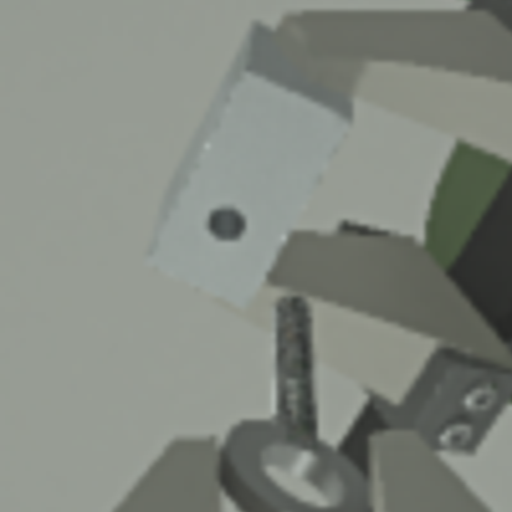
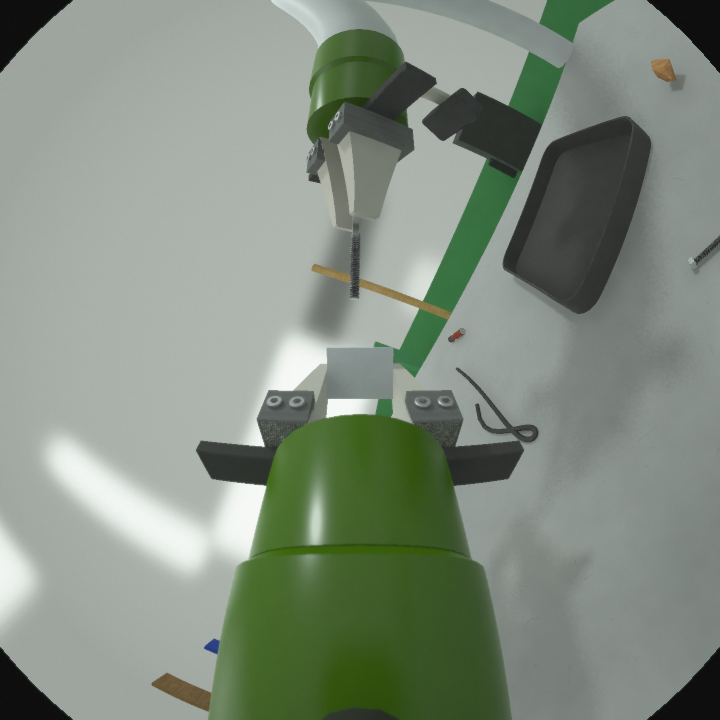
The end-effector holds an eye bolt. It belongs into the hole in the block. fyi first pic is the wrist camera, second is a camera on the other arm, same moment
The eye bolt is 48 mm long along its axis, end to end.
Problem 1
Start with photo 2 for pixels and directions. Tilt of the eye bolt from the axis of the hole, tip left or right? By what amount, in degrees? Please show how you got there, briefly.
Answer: Tip at [354, 299]
30 mm back along its center line: [355, 240]
If it were straight, that would be at [354, 241]
The difference has a component of 0.9 px right
At about 2.01 px/mm, that's 0.9 / 2.01 = 0.4 mm
Its back end leans asin(0.4 / 30) = 1° that way, so its tip points left
Answer: left, 1 degree
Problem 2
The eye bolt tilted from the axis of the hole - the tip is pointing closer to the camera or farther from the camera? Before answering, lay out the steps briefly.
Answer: Tip at [354, 299]
30 mm back along its center line: [355, 240]
If it were straight, that would be at [354, 241]
The difference has a component of 0.7 px closer to the camera
At about 0.75 px/mm, that's 0.7 / 0.75 = 0.9 mm
Its back end leans asin(0.9 / 30) = 2° that way, so its tip points farther from the camera
Answer: farther
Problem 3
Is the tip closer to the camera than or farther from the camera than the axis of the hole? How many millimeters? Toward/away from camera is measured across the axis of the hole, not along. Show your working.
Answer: Photo 2: tip at [354, 299], hole at [349, 347]
Photo 1: tip at [291, 310], hole at [226, 224]
Let g be the gap along the axis, d the offset away from photo 2's camera, and s the offset to the right in photo 2
s ≈ 2.5 mm
In photo 2 it looks 23.3 mm out along the axis: 1.0 g - 0.02 d = 23.3
In photo 1 it looks 9.5 mm across the axis (right is positive): -0.96 d + 0.28 s = 9.5
Solving: g = 23.1 mm, d = -9.2 mm
Answer: closer, 9.2 mm
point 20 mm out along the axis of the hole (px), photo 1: [217, 286]
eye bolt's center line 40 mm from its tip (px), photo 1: [296, 489]
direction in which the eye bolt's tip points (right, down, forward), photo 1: [0.01, -0.50, 0.86]
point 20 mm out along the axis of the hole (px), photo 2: [349, 308]
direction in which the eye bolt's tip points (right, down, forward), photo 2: [-0.02, 1.00, 0.05]
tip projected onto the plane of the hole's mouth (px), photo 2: [354, 347]
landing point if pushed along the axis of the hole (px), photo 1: [295, 236]
